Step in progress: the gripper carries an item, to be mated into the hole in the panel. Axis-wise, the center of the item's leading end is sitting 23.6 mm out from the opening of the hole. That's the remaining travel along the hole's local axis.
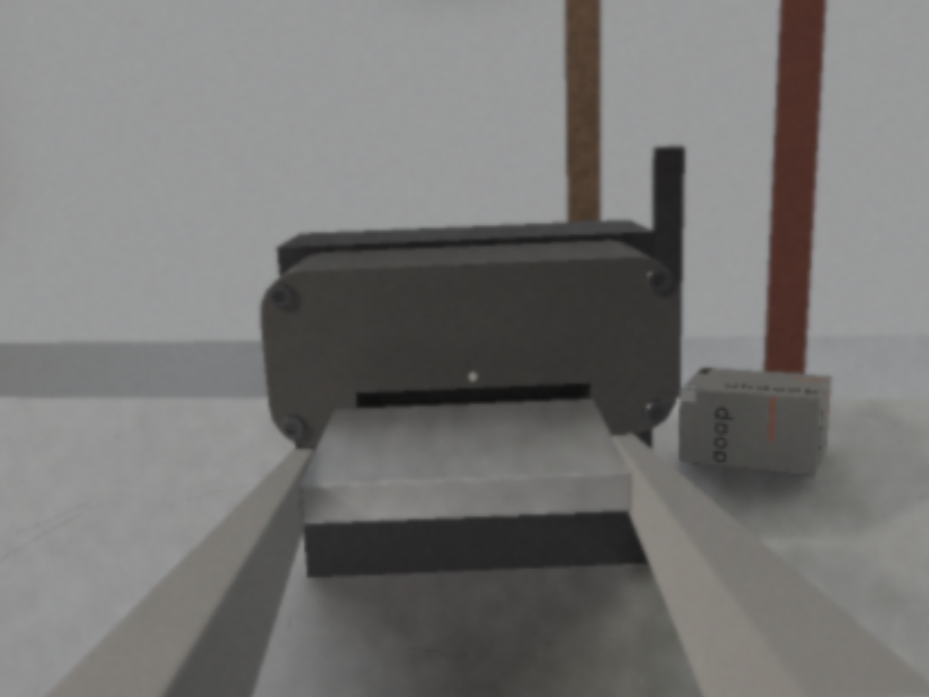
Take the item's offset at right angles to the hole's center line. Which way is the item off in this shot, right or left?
It's off to the left.
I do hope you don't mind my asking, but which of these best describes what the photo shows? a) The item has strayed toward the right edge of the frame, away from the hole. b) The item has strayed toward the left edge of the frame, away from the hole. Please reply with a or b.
b
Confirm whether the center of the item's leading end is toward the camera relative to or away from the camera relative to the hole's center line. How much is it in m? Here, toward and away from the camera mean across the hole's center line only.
toward, 0.003 m
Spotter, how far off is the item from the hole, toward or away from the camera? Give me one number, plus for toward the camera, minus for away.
+3 mm
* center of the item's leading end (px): (464, 419)
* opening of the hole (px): (474, 403)
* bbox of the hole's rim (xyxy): [355, 382, 591, 424]
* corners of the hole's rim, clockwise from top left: (355, 392), (591, 382), (591, 414), (358, 424)
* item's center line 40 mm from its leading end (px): (465, 483)
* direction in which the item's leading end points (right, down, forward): [-0.01, -0.27, 0.96]
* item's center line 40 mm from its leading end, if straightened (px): (466, 483)
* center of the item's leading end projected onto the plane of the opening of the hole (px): (463, 392)
